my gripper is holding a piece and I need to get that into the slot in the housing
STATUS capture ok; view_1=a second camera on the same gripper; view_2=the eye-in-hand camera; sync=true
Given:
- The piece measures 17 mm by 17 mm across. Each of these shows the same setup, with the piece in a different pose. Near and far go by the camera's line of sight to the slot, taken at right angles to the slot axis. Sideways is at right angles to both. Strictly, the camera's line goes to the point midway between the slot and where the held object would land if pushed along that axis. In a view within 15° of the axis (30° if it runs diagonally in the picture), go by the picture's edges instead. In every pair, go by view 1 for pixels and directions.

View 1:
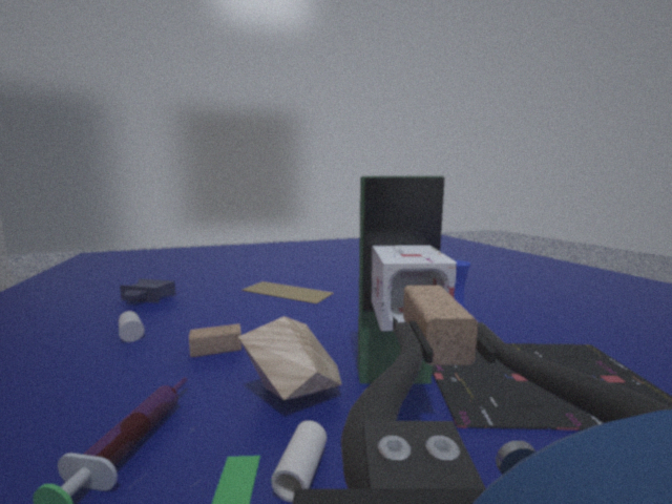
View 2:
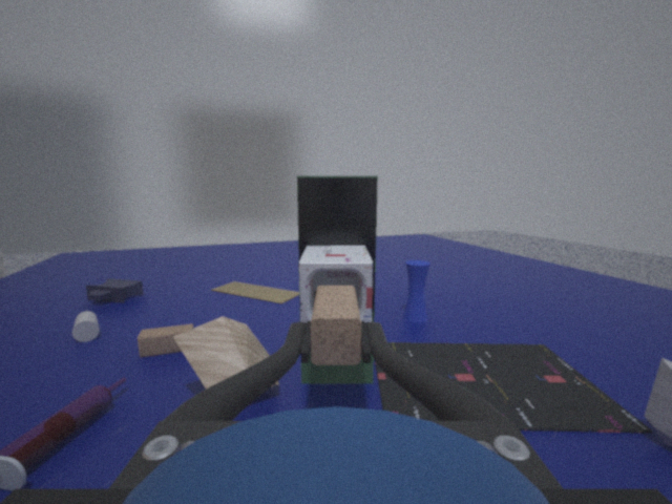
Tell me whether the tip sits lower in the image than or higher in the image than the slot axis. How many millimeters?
0.0 mm

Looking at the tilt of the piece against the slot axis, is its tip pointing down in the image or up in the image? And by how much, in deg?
0°

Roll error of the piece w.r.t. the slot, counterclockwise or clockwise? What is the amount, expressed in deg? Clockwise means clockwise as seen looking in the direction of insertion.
0°

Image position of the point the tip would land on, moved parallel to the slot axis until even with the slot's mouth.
[418, 297]

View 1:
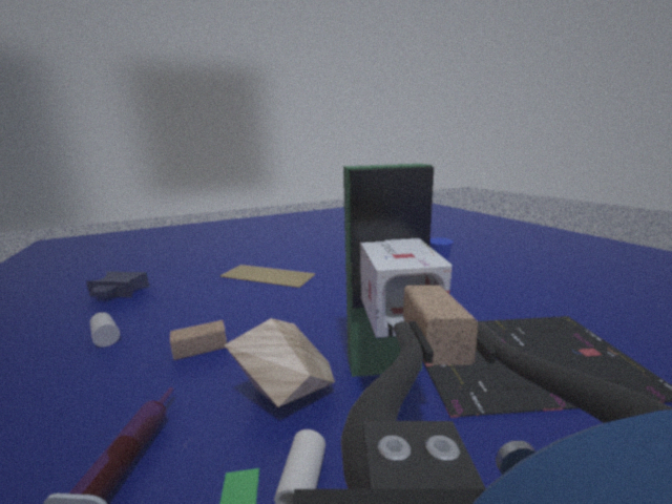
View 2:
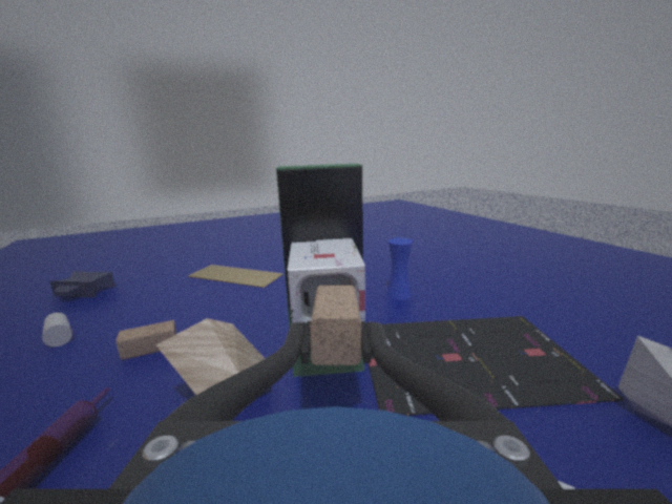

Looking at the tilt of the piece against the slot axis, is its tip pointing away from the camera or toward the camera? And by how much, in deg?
8° away

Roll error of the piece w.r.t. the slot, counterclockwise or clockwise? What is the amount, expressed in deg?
2° clockwise

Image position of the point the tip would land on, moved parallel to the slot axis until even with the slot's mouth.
[420, 300]

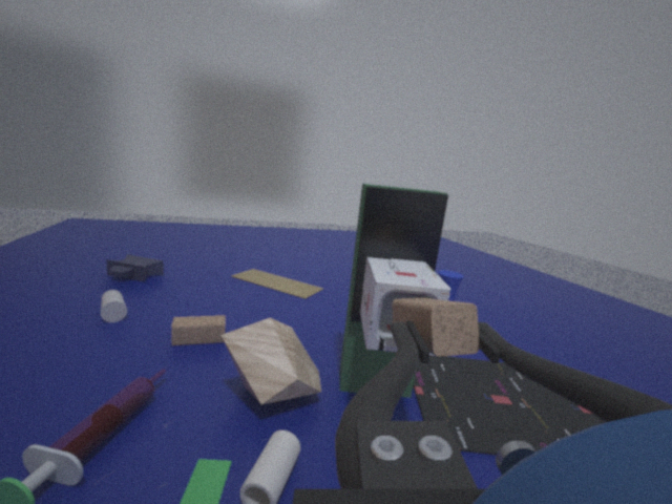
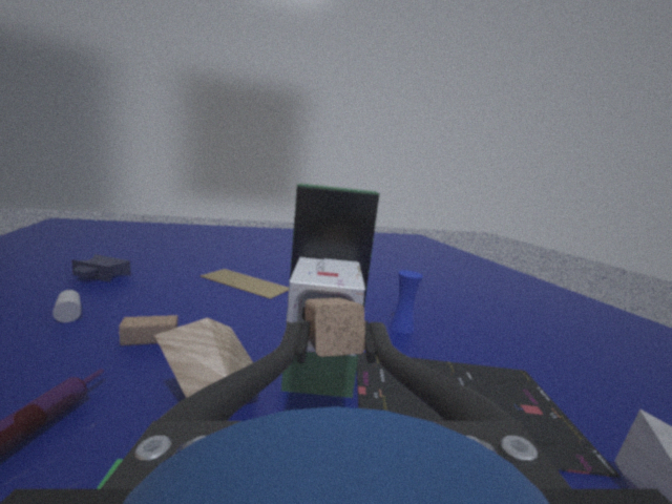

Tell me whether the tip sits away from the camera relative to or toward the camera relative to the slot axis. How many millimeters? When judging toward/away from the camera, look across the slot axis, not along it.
2.4 mm toward

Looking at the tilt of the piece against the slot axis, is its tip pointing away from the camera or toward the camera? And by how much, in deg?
12° away

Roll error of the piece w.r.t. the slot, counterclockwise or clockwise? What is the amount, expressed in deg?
6° counterclockwise

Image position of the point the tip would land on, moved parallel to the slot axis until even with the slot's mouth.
[408, 314]
